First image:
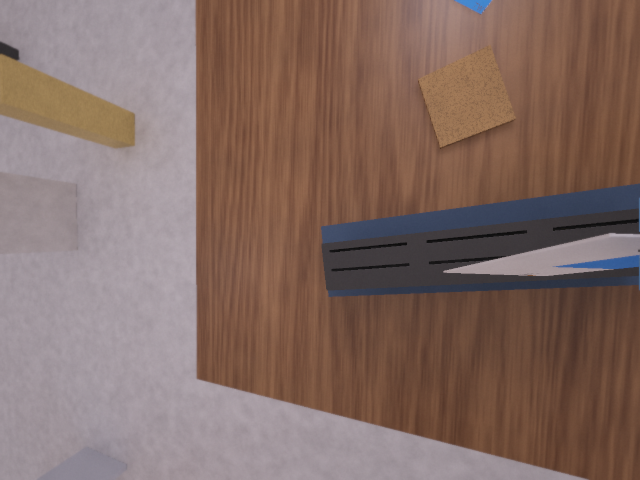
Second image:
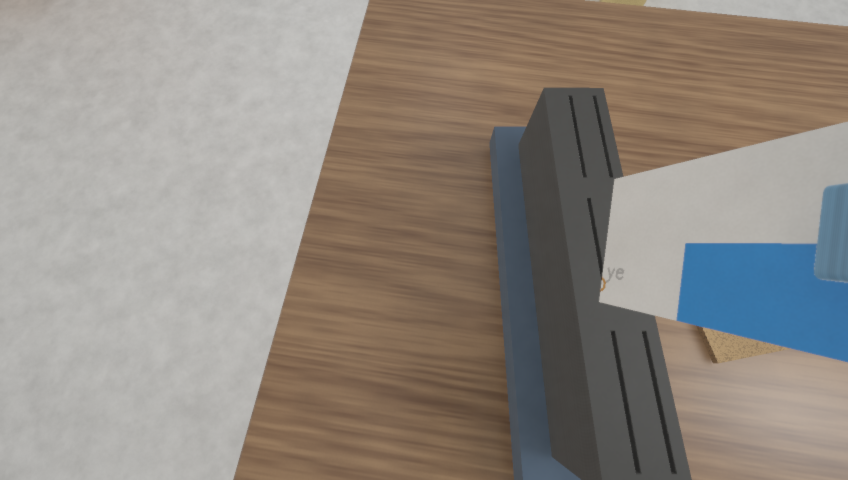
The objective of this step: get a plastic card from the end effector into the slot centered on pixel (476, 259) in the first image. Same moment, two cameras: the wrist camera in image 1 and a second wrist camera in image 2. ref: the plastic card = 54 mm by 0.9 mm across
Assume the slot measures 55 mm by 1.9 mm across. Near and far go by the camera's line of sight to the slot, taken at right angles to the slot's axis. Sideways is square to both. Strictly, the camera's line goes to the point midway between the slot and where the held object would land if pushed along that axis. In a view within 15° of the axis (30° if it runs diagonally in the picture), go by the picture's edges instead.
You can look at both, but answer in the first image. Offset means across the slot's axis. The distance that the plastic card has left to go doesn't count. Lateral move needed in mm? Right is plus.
-3.8 mm
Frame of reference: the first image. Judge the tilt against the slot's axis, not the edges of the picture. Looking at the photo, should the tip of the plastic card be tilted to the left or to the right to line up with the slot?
To the right.
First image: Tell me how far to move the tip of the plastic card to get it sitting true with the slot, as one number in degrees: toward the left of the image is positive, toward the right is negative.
-17°
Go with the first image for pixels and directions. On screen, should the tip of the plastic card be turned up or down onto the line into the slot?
up
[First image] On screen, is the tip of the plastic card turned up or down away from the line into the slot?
down
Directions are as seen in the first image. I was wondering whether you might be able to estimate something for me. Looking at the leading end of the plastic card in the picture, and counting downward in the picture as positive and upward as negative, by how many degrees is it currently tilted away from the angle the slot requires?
+14°
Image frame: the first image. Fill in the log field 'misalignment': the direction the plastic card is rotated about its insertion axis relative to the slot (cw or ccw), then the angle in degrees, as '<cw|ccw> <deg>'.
cw 6
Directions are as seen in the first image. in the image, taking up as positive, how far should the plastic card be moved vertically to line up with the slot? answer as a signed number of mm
+5.8 mm
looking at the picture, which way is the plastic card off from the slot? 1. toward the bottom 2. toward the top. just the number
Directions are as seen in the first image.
1
